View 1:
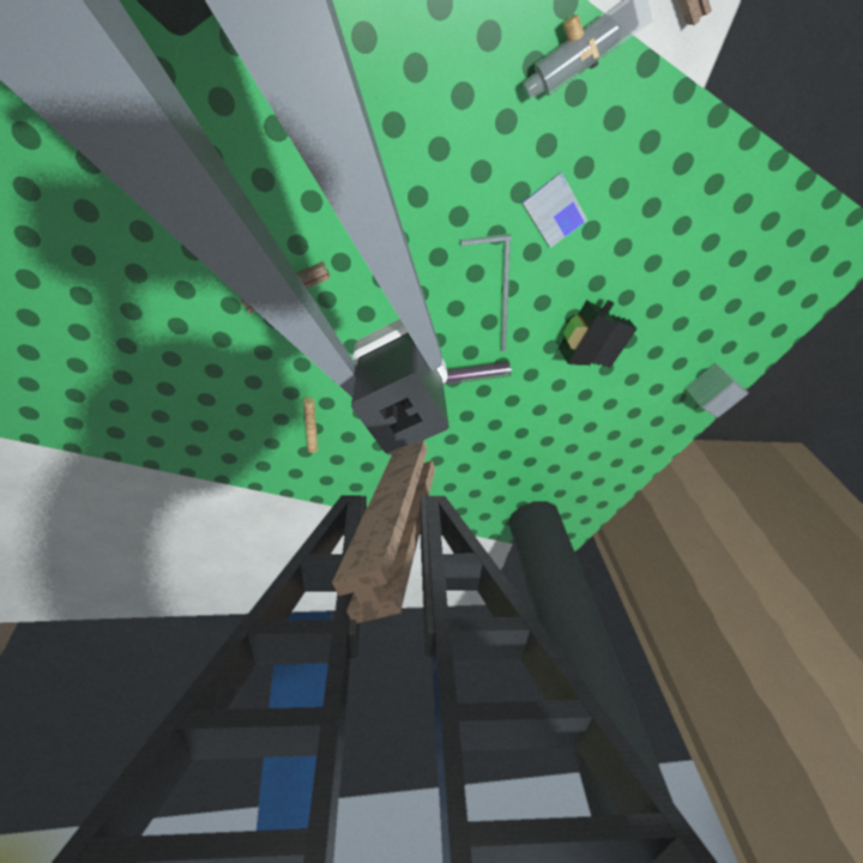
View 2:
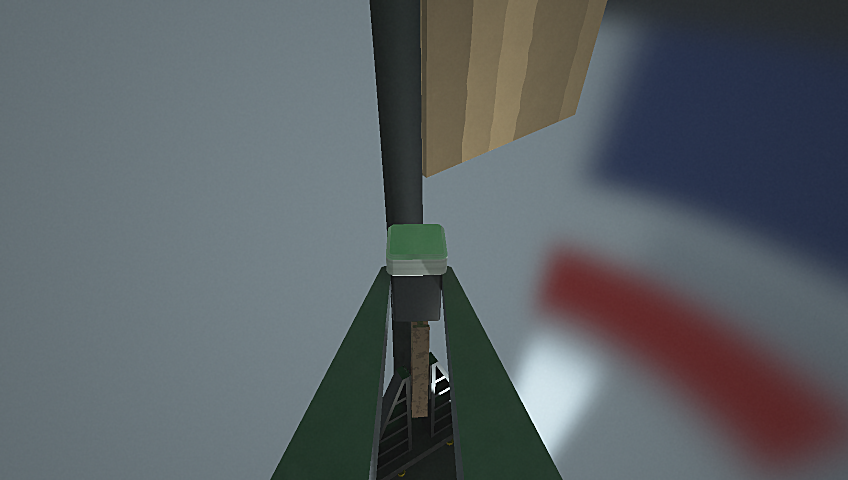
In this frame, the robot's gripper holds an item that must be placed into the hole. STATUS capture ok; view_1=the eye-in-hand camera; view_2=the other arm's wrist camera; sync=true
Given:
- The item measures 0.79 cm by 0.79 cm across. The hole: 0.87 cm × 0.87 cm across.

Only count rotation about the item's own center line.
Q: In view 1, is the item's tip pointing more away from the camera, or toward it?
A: Away
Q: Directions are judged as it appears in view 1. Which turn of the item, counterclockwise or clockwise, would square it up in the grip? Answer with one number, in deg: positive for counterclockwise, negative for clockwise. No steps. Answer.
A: -23
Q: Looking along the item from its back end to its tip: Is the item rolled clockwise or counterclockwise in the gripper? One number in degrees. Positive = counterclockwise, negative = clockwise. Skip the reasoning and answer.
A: 23
